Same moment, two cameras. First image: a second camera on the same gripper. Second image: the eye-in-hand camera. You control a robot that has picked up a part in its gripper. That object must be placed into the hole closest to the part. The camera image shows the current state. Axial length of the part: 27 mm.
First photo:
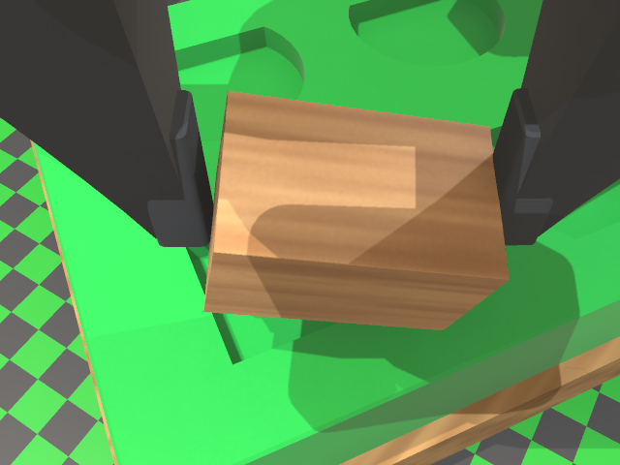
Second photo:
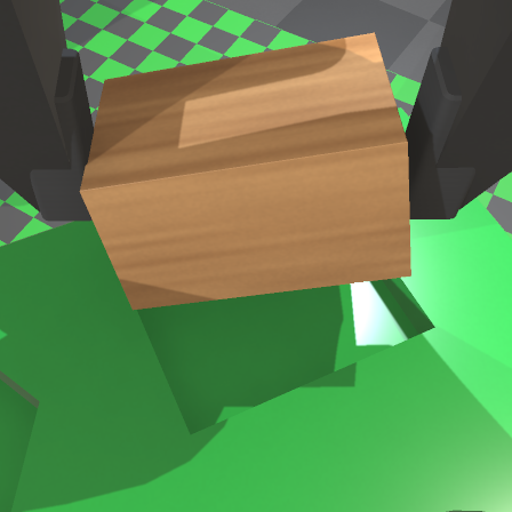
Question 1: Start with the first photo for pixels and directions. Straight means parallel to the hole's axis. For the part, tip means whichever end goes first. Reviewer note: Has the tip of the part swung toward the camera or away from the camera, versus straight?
The tip has swung 10° away from the camera.
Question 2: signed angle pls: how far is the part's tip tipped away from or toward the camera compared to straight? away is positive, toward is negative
+10°
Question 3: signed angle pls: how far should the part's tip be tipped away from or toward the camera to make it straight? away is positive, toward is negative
-10°
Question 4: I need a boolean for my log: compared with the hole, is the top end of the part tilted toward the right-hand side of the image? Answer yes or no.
yes
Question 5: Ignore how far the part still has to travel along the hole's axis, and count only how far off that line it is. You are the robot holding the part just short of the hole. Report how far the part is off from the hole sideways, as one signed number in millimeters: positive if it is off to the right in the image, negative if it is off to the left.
+3.0 mm
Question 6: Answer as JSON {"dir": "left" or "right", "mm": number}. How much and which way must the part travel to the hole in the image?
{"dir": "left", "mm": 3.0}
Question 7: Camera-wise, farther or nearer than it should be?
Nearer
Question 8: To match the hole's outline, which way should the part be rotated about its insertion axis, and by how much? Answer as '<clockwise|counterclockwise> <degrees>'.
counterclockwise 24
